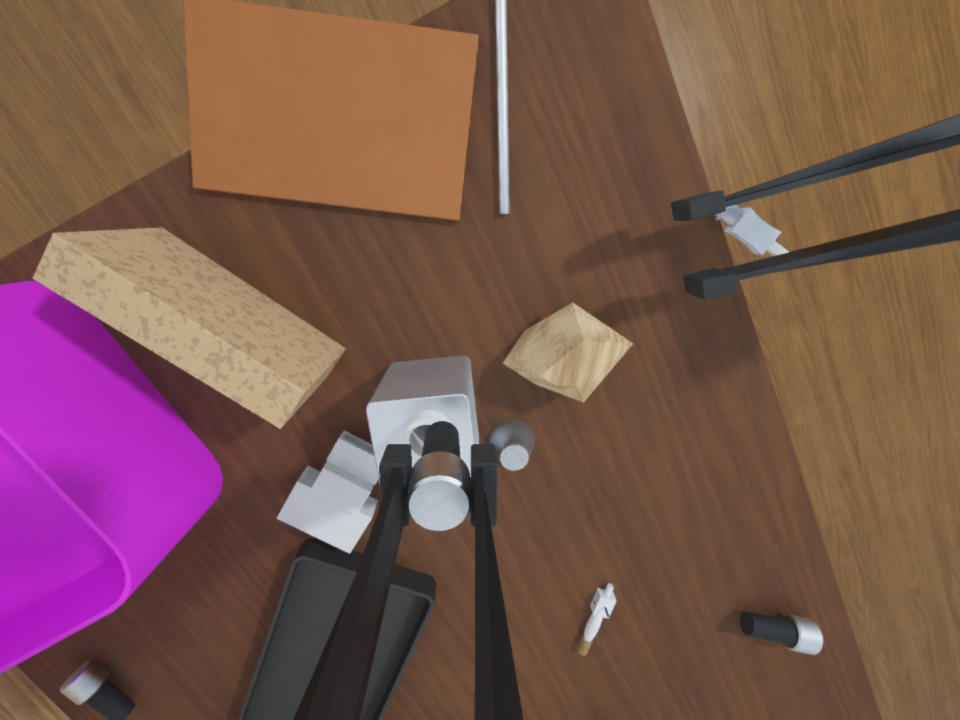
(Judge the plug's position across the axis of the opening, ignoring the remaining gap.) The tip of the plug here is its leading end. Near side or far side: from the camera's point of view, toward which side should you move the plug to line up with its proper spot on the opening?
Far side
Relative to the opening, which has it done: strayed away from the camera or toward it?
toward
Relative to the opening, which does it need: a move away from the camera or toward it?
away
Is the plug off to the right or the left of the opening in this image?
The right
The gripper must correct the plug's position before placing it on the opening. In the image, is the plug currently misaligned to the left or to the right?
To the right
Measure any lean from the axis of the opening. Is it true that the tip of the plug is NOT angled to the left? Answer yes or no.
no
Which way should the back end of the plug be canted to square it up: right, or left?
It should be canted left.
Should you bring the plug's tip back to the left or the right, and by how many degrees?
The right, 3°
